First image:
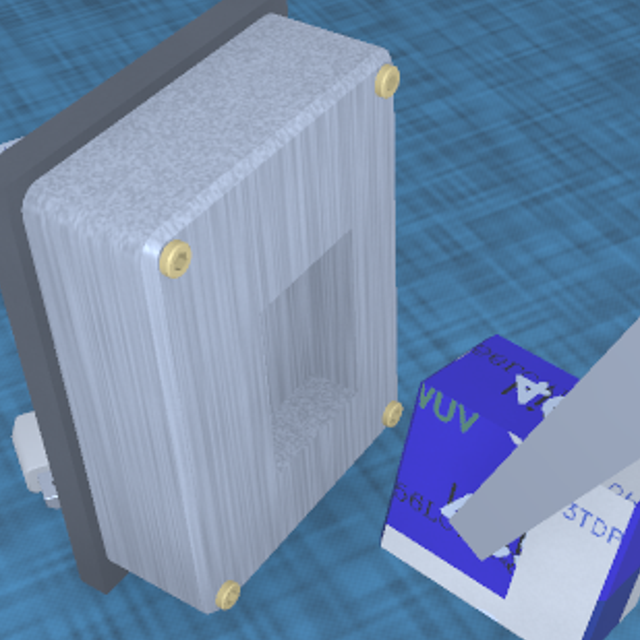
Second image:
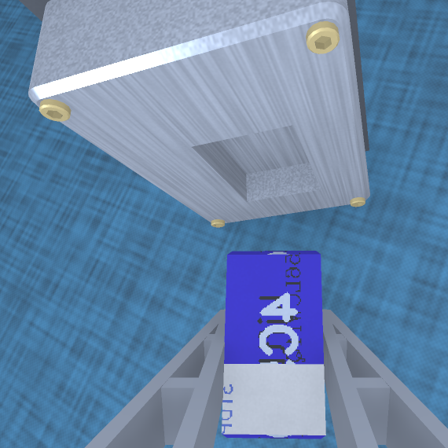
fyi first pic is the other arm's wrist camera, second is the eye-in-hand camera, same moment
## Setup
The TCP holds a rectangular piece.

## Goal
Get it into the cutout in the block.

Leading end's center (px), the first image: [433, 438]
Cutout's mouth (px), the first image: [313, 356]
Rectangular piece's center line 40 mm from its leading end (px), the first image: [603, 539]
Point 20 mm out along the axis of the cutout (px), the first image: [394, 391]
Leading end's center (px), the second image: [276, 260]
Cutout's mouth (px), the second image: [265, 171]
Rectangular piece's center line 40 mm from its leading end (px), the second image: [276, 388]
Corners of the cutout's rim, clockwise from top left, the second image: [191, 146], [292, 125], [321, 189], [247, 201]
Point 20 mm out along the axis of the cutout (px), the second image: [268, 226]
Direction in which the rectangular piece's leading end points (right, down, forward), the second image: [0.00, -0.97, 0.23]
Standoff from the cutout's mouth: 29.2 mm
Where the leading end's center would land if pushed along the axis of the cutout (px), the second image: [272, 181]
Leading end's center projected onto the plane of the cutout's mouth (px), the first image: [315, 385]
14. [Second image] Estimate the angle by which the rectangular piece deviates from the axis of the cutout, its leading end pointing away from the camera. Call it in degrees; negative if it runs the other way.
-5
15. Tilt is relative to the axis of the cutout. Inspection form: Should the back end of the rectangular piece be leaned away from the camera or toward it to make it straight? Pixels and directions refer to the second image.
The back end should be leaned 5° toward the camera.
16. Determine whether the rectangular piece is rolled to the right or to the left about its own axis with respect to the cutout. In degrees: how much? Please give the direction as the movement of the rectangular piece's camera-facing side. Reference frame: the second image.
Right, 14 deg
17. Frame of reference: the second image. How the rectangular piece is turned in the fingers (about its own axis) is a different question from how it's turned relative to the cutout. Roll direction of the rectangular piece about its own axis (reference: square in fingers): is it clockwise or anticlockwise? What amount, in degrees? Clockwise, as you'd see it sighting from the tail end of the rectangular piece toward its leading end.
Anticlockwise, 2 deg
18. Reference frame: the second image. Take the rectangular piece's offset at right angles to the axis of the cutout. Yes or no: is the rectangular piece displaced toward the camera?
No
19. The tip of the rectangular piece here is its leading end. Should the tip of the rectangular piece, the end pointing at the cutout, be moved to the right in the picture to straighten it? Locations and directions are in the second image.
No
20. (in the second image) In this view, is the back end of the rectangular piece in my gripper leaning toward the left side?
Yes
